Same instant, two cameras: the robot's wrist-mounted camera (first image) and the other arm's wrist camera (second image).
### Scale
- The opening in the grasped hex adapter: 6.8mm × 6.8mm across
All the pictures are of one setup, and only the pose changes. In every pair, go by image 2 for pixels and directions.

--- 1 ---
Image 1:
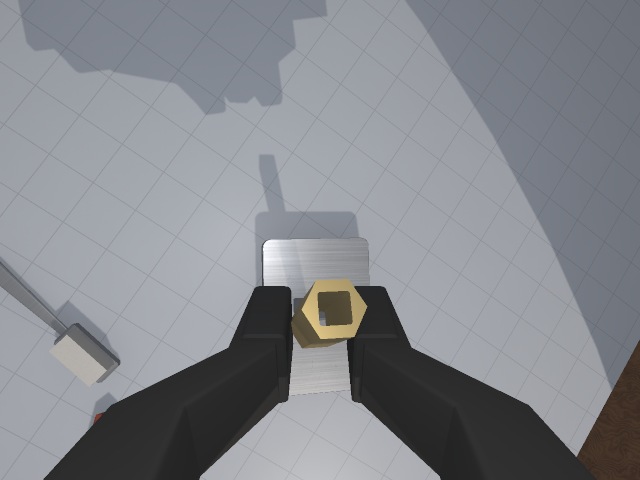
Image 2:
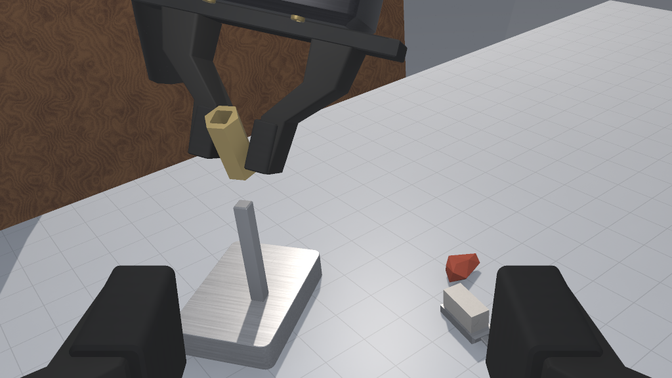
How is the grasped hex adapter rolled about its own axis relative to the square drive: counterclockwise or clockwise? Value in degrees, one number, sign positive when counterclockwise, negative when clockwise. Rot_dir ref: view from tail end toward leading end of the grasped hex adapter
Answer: 0
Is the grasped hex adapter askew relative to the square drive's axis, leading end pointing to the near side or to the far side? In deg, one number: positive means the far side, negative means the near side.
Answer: 16
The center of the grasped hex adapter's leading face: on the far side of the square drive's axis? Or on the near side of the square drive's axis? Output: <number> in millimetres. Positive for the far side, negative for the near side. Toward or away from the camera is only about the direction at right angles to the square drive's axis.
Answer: -7.7
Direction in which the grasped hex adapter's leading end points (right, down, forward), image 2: [0.18, 0.66, 0.73]

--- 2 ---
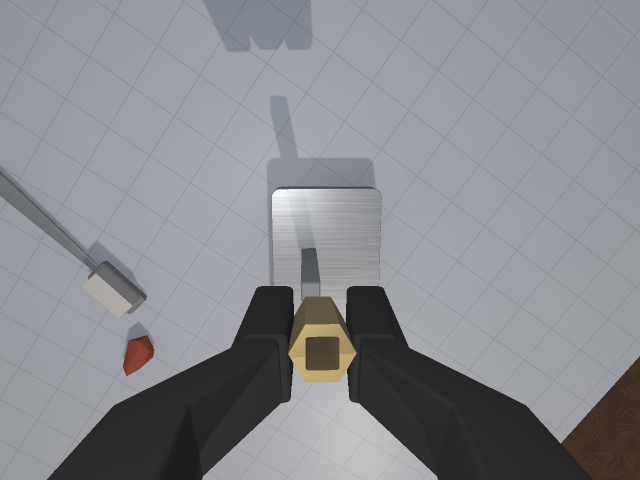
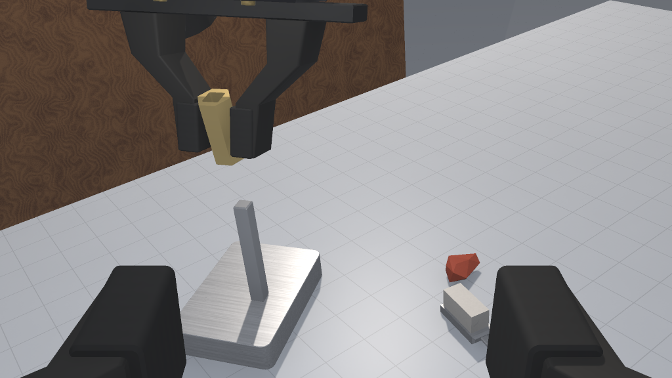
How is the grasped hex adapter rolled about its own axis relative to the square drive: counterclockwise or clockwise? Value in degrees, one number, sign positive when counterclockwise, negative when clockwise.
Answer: 0
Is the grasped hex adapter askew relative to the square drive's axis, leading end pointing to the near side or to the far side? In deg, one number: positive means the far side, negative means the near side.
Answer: 7
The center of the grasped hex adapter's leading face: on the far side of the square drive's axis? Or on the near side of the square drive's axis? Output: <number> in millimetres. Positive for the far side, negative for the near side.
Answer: 0.6
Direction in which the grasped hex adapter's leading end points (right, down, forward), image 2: [0.13, 0.78, 0.62]

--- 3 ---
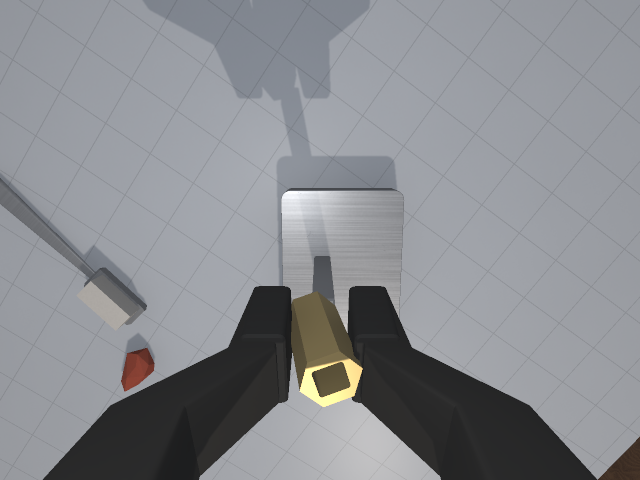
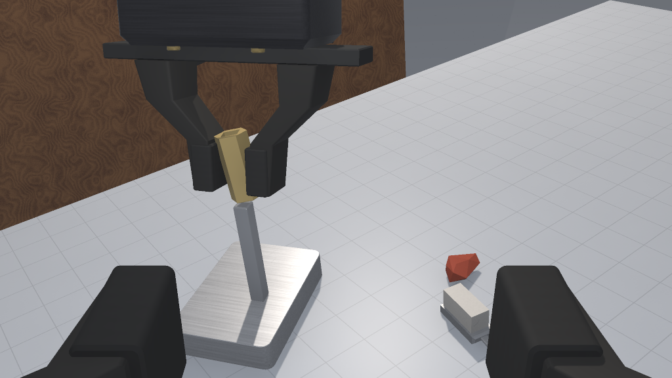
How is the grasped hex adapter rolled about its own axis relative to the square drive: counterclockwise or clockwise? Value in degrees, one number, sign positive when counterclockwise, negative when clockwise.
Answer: 17
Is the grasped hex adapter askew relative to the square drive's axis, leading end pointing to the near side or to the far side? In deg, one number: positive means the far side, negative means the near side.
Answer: -11
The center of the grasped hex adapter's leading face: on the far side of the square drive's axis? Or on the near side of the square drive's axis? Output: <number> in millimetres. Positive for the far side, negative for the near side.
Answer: -2.2
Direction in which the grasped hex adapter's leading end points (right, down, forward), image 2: [0.20, 0.92, 0.35]

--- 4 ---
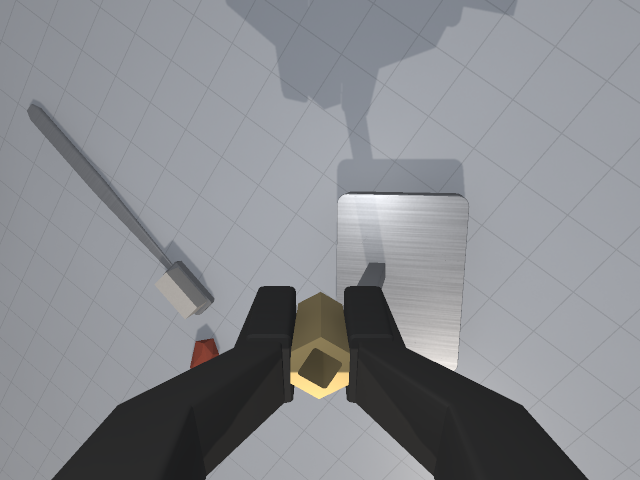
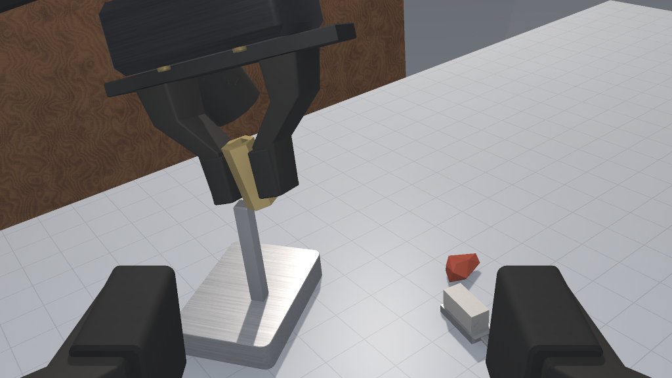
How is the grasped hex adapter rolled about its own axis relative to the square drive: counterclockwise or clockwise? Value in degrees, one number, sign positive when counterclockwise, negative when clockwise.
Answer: -32
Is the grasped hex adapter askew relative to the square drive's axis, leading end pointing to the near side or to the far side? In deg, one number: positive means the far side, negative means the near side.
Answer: -8
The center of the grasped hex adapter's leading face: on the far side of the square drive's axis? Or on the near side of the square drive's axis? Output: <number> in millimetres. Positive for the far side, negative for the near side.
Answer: -5.2
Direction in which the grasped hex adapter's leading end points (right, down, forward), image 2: [0.31, 0.86, 0.41]

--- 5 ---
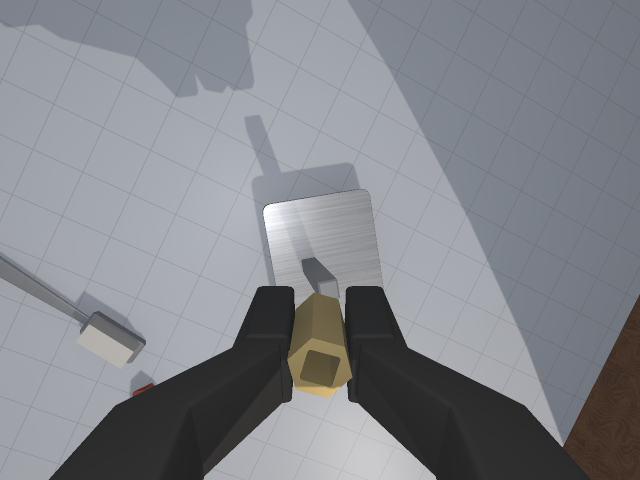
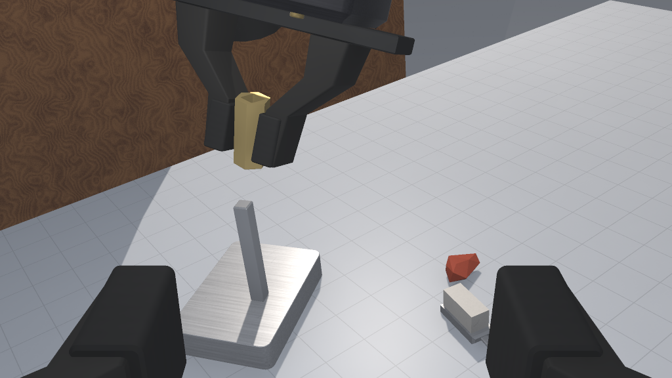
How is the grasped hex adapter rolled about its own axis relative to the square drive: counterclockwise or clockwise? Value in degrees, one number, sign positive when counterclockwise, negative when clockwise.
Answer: -25
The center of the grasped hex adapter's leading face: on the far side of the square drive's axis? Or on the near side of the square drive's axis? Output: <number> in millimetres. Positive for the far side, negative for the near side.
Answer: -2.0
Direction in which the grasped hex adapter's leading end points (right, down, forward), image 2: [-0.10, 0.87, 0.49]
